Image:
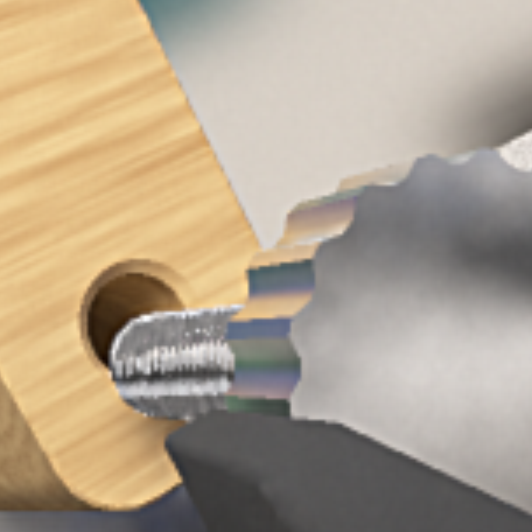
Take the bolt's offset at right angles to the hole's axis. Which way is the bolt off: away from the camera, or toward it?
toward
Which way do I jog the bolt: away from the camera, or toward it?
away
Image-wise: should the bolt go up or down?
Up
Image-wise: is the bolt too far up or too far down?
Too far down
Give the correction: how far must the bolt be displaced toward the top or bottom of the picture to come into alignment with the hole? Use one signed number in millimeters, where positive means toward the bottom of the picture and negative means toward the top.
-6 mm
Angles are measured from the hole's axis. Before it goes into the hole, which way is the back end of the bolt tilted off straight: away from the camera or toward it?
The back end is tilted 8° toward the camera.
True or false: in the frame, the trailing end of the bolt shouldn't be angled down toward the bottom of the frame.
True
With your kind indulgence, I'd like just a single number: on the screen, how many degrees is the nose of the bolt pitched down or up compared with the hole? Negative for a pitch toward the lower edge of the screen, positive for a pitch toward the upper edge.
+4°
